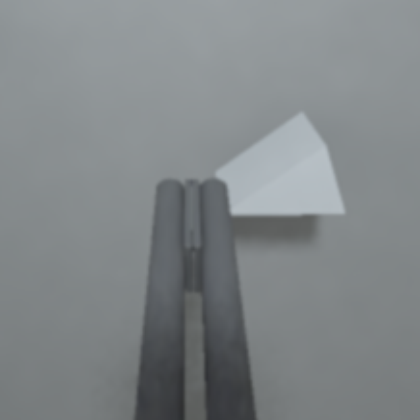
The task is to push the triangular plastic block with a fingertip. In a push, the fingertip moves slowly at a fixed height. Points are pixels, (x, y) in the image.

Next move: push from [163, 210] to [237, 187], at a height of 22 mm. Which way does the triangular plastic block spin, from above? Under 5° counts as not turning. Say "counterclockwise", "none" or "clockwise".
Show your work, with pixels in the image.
In the image, it goes mostly right.
The center of mass is at [286, 170].
The push's line passes through the center of mass.
Pushing right, through the center of mass, slides it with almost no turn.
Answer: none
